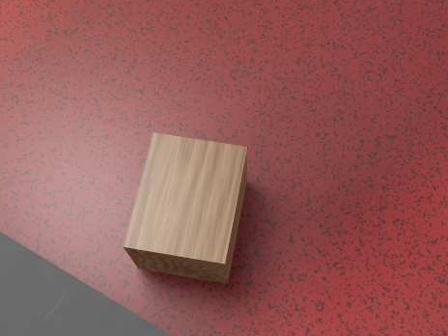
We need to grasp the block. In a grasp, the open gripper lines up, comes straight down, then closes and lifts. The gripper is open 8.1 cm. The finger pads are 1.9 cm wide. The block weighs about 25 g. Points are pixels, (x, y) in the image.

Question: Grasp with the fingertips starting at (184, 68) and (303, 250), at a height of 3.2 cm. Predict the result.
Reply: The fingers miss it, and close on air.
